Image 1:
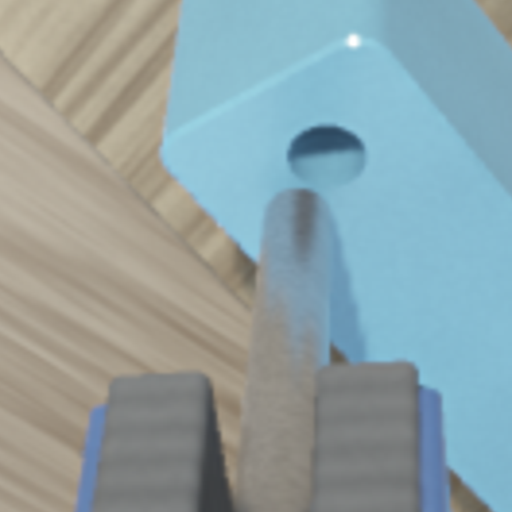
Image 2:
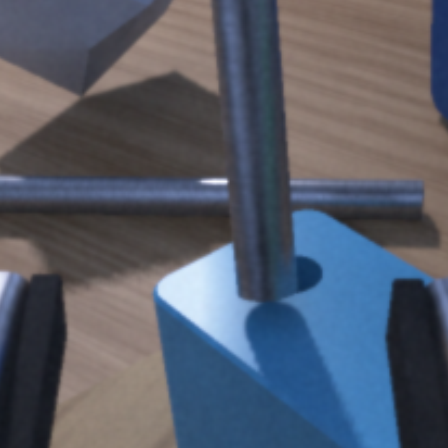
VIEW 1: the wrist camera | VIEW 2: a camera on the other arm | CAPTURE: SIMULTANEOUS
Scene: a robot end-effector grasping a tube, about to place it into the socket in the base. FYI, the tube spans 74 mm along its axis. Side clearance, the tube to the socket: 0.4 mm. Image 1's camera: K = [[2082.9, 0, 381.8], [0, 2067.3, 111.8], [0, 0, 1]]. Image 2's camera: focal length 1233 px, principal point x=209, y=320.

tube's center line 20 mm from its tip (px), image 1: x=291, y=316

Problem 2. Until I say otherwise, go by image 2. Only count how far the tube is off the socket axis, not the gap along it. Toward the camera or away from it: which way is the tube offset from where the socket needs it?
Toward

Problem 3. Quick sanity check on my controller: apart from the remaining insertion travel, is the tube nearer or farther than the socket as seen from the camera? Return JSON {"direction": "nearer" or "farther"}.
{"direction": "nearer"}
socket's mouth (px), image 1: x=327, y=156

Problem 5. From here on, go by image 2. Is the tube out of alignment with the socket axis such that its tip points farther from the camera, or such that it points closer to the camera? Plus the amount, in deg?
17° closer

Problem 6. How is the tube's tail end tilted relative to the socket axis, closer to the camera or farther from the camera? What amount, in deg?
17° farther
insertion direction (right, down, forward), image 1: [0.00, -0.60, 0.80]
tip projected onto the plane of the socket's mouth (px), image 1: x=298, y=204
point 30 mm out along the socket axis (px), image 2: x=270, y=4
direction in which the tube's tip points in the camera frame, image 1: [-0.01, -0.34, 0.94]
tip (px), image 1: x=297, y=219
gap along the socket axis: 2.1 mm
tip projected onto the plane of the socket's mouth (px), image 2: x=268, y=308
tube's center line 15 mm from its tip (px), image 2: x=255, y=144
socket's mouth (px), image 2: x=289, y=274
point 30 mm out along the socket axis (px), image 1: x=318, y=400
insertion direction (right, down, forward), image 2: [0.10, 0.79, 0.61]
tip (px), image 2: x=267, y=291
